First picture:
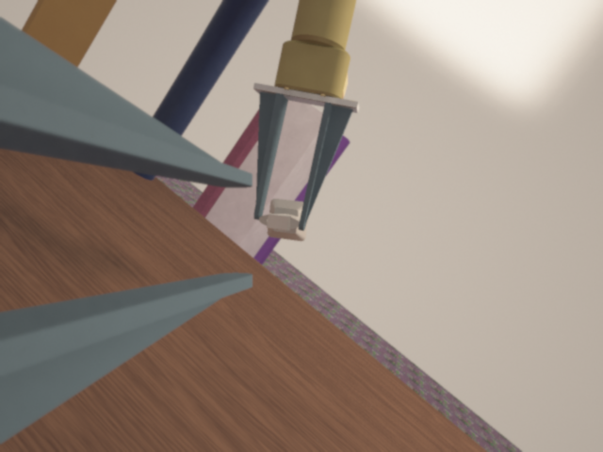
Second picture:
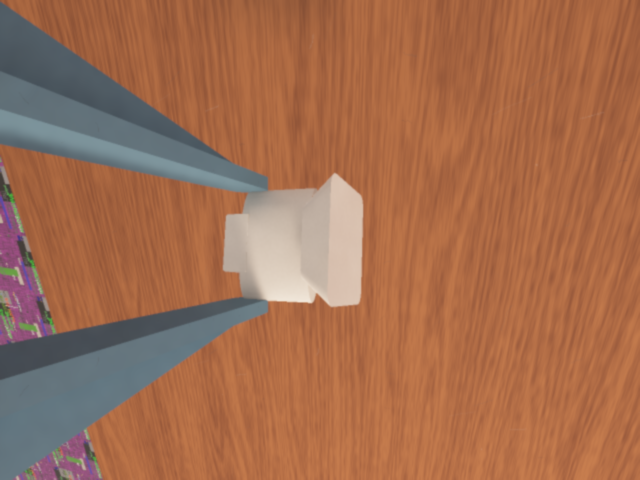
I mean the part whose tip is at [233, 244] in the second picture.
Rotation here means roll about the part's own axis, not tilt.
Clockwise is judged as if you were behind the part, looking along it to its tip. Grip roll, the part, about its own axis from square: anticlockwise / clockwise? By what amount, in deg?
clockwise, 6°

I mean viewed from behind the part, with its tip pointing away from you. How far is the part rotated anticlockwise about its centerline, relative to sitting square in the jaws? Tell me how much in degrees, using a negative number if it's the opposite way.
-6
